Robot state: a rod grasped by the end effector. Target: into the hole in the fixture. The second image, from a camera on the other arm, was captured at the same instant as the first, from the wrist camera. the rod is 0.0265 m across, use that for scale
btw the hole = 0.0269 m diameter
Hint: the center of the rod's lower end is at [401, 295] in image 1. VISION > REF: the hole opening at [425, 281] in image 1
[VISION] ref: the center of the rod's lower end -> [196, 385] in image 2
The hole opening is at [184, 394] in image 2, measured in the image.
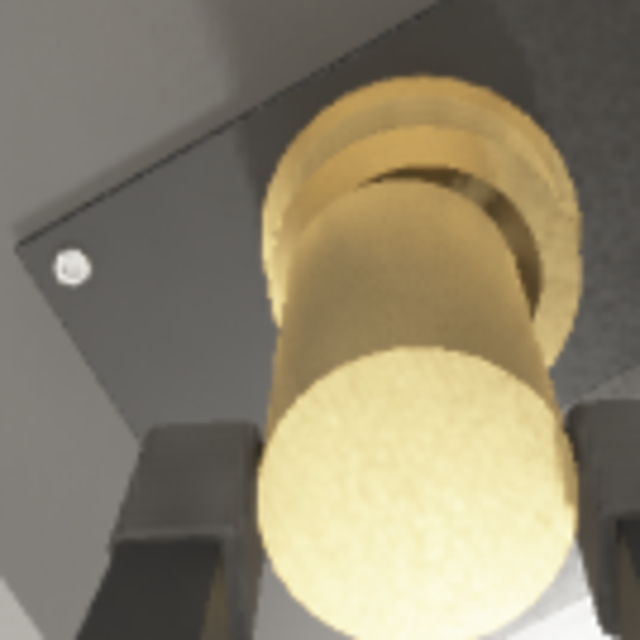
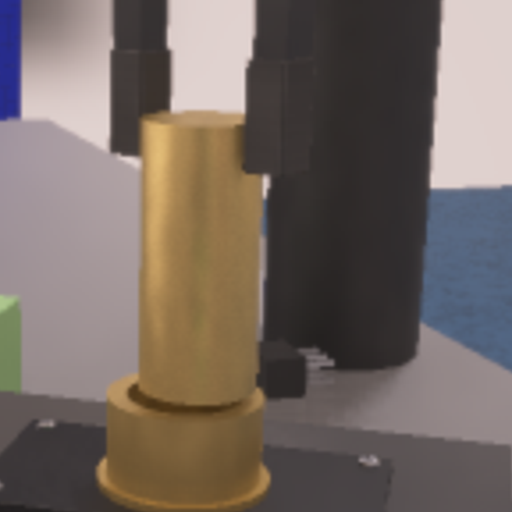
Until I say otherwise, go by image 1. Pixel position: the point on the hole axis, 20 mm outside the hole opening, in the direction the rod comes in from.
[430, 334]
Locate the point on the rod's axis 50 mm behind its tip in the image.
[414, 455]
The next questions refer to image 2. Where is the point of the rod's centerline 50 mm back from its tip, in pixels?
[201, 166]
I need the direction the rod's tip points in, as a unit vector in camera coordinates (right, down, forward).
[0.01, 0.97, 0.24]
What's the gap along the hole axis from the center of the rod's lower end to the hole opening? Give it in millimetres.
3 mm
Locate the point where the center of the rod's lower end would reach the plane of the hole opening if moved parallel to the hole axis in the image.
[196, 396]
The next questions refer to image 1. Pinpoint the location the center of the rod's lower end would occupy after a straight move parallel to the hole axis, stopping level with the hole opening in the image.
[401, 289]
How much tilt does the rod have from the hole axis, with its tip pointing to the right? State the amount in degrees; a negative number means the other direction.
-0.5
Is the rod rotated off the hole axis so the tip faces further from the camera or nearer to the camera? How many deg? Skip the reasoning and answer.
0.0 degrees
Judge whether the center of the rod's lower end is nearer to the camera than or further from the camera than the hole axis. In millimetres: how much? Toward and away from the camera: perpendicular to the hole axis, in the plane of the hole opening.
further, 1 mm
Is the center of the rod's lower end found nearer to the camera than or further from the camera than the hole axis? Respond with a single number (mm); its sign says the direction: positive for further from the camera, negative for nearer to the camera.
1
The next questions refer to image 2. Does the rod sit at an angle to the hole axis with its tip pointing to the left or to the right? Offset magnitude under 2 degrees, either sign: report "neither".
neither
